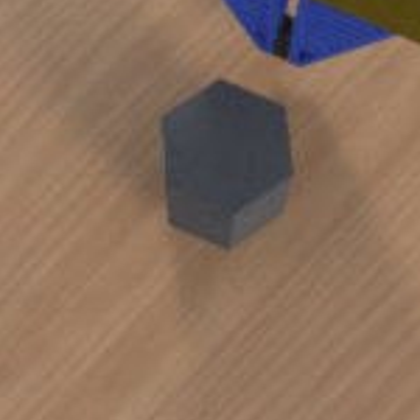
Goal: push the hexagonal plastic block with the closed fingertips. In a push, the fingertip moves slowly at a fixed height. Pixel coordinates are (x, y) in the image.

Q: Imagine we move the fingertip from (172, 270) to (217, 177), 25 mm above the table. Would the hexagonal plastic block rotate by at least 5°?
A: No.

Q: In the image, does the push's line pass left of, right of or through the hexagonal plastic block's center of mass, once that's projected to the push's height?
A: Through it

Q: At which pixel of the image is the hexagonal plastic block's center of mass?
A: (224, 167)
